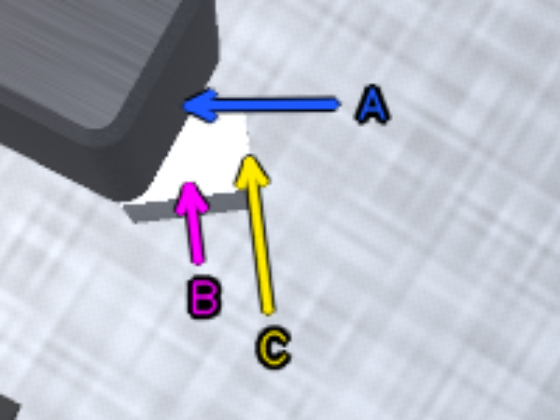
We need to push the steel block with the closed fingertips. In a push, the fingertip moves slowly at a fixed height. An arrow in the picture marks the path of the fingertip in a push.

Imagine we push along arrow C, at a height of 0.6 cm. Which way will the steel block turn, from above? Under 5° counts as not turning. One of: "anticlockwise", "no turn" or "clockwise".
anticlockwise
